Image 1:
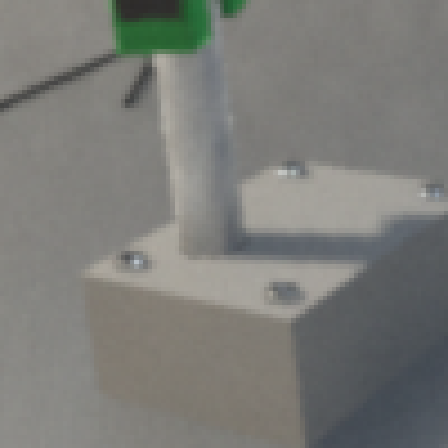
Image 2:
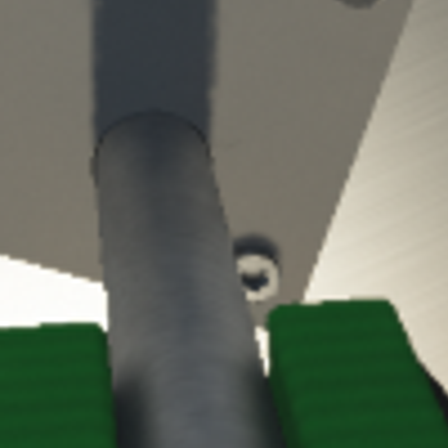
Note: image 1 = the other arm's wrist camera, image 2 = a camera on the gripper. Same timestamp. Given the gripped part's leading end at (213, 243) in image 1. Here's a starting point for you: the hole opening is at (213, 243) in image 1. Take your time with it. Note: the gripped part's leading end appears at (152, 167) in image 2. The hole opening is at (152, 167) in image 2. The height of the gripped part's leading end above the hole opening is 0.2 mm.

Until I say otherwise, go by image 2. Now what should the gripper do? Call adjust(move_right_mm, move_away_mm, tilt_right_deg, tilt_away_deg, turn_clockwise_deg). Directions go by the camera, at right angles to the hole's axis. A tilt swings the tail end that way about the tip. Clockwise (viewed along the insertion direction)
adjust(0.0, 0.0, 0, 0, 0)

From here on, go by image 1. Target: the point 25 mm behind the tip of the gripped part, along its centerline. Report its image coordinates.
(194, 92)

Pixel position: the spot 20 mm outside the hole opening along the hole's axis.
(198, 124)

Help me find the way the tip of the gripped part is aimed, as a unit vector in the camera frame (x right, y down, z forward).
[0.09, 0.95, 0.29]

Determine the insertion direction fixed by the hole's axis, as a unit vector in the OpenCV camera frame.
[0.09, 0.95, 0.29]

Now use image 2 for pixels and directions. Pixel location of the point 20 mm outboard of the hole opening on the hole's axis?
(171, 278)

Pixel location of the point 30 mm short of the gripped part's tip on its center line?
(183, 350)

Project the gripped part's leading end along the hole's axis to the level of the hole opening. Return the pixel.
(152, 167)

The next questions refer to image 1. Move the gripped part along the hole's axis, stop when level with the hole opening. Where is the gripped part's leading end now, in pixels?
(213, 243)
